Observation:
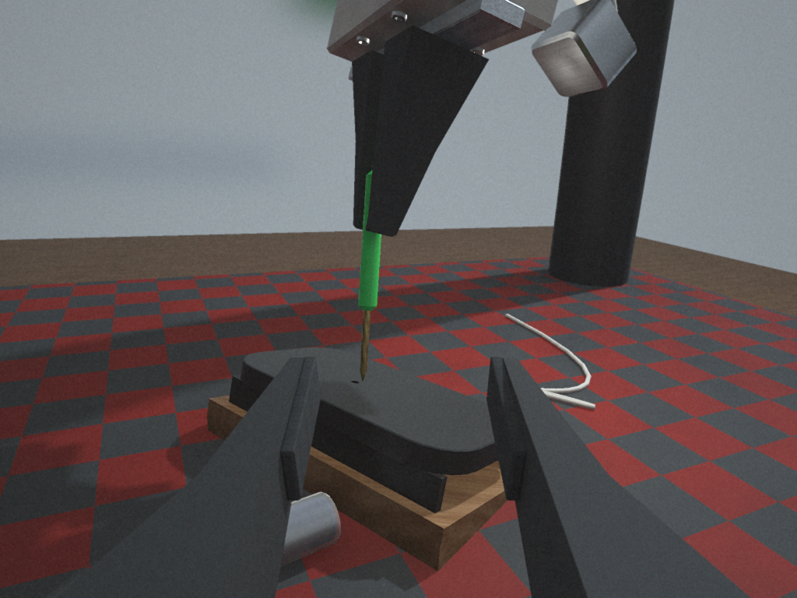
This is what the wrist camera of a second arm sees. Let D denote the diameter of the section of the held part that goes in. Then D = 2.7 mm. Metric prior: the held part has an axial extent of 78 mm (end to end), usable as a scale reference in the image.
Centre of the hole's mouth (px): (355, 381)
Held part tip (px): (362, 381)
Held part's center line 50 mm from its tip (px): (371, 247)
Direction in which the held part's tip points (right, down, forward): [-0.06, 1.00, 0.03]
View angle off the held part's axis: 79°

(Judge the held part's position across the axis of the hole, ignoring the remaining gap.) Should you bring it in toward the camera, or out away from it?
Out away from it

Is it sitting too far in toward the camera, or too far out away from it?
Too far in toward the camera

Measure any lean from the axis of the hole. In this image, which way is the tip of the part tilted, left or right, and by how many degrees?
Right, 6 degrees

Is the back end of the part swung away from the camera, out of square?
Yes

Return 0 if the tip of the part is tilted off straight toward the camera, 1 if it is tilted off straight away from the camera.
0
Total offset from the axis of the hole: 7.7 mm
